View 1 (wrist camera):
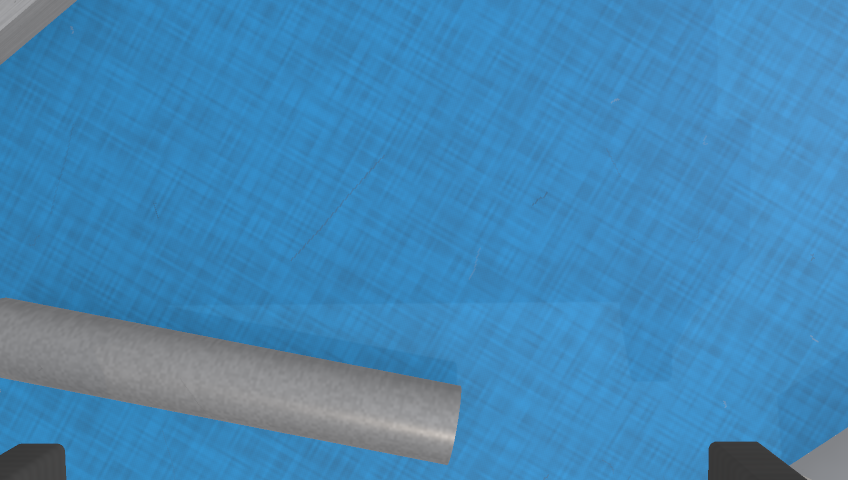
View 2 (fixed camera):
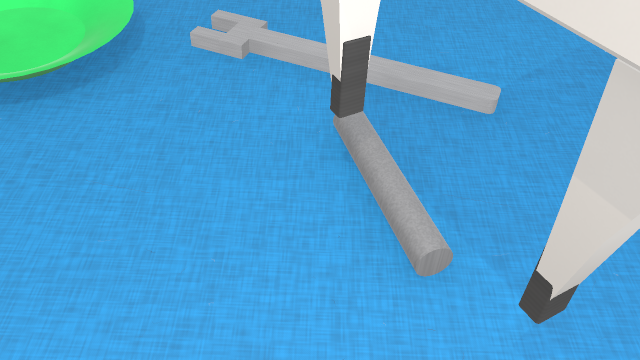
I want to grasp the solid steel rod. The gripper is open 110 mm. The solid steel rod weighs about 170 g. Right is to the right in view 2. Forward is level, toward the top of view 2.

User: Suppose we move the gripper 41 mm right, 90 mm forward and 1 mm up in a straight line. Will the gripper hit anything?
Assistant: No
